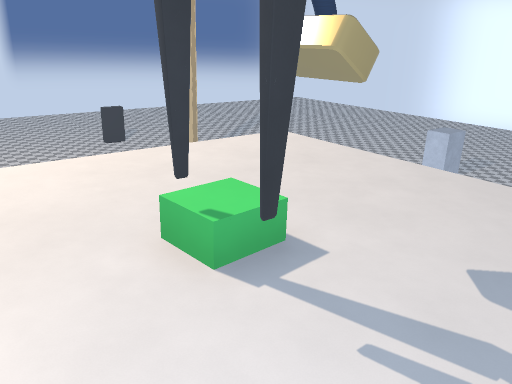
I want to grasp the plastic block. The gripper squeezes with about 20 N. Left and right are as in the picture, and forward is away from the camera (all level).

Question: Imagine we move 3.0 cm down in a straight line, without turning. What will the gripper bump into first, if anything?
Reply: The plastic block
